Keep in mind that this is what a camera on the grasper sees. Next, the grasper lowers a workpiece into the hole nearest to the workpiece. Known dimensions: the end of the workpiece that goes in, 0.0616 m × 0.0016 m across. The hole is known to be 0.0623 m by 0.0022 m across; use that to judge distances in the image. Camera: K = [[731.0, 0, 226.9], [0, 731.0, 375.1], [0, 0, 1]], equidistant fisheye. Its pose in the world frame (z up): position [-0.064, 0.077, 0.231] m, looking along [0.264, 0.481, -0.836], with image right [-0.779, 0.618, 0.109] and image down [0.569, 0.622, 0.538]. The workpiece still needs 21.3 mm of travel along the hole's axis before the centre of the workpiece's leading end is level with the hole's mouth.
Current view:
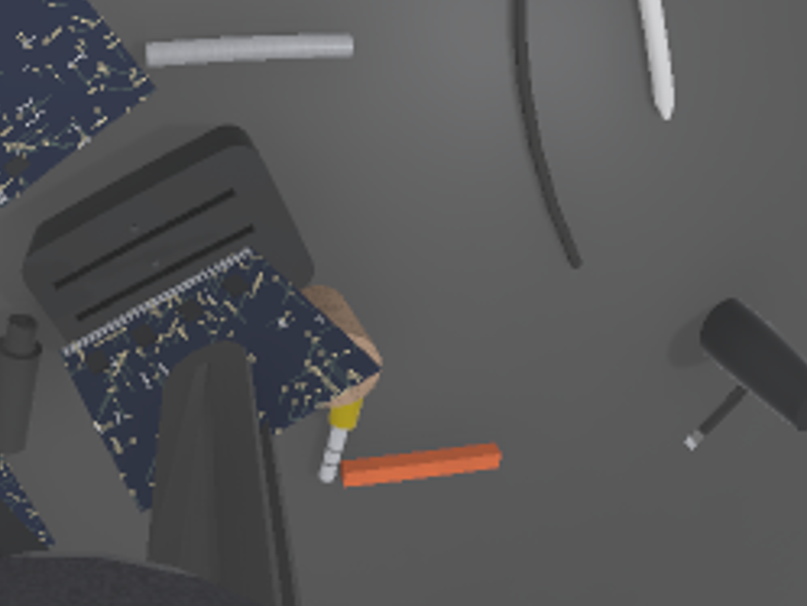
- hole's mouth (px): (162, 274)
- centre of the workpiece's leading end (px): (155, 298)
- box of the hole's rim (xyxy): [75, 225, 253, 321]
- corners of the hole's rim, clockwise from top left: (75, 316), (250, 225), (253, 231), (79, 321)
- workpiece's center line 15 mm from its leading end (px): (176, 325)
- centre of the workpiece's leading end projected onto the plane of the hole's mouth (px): (154, 267)
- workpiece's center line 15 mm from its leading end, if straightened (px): (157, 324)

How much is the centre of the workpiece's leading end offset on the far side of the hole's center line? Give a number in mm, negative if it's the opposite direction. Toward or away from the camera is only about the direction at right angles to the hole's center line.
-2

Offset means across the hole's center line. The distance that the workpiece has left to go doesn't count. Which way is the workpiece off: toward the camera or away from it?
Toward the camera, 2 mm.

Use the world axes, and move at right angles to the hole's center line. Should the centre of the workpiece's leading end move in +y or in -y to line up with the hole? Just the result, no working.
+y

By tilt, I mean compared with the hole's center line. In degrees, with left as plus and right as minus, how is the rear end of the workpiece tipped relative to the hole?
-20°

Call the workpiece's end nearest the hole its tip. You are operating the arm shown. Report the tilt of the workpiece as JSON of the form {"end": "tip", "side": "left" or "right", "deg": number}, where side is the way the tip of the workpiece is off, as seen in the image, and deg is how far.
{"end": "tip", "side": "left", "deg": 20}

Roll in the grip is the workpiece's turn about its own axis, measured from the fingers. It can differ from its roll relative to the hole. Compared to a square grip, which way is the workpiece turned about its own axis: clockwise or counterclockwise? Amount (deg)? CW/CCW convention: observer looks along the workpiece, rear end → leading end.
clockwise, 6 deg

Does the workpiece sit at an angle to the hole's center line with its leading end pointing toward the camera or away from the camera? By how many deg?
toward, 5 deg

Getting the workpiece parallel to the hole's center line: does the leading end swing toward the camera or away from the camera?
away

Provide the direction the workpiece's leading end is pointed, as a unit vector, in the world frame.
[0.22, -0.27, -0.94]

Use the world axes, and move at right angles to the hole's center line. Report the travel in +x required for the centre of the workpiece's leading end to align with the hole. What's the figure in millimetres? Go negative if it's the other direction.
0

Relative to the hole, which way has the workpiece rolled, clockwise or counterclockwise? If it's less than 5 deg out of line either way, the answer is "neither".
clockwise

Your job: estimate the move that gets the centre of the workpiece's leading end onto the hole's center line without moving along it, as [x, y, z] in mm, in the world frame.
[-0.5, 3.4, 0.0]

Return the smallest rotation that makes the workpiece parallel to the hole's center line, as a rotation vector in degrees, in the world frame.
[16, 13, 0]
